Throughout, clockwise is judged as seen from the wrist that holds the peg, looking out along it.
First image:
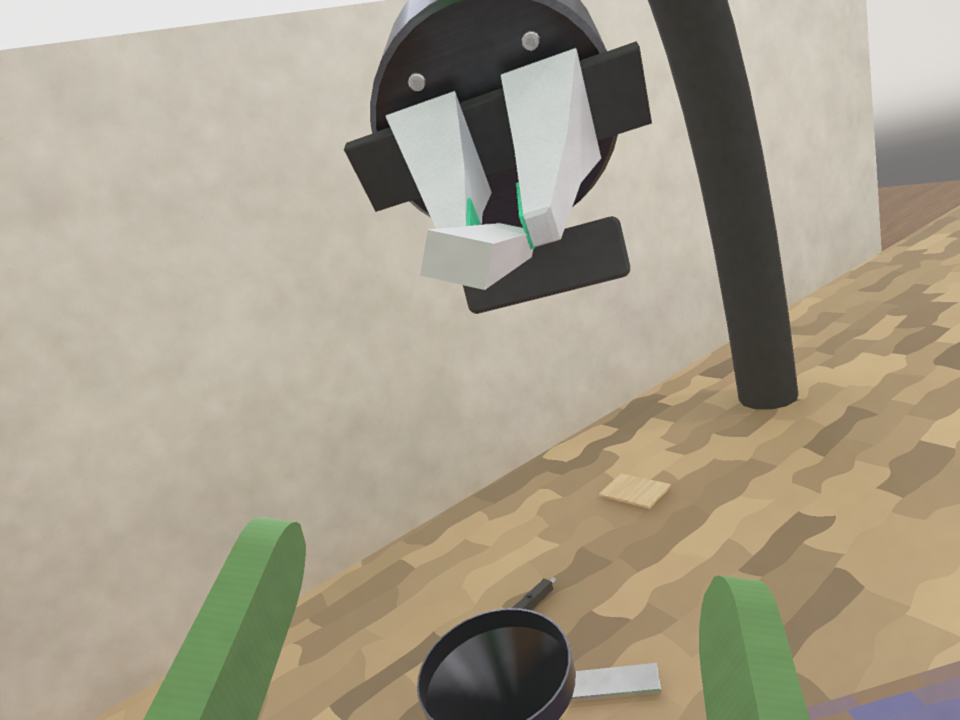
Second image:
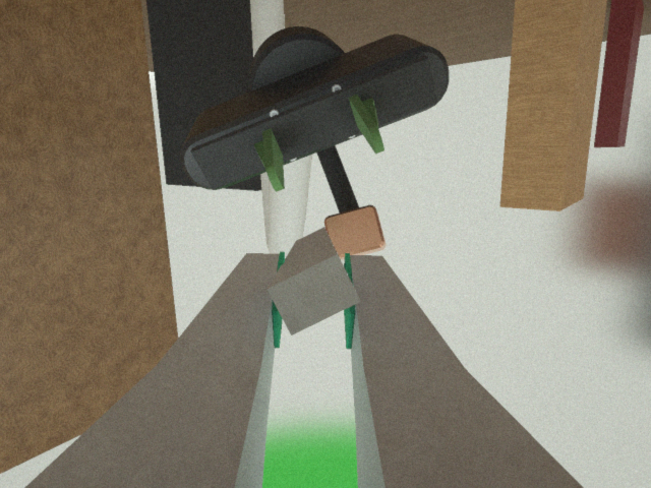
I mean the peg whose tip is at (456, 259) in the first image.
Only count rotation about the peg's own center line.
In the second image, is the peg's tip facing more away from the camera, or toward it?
Away

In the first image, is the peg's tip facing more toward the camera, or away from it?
Toward

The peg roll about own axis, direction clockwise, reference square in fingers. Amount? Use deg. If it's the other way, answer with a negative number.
-27.6
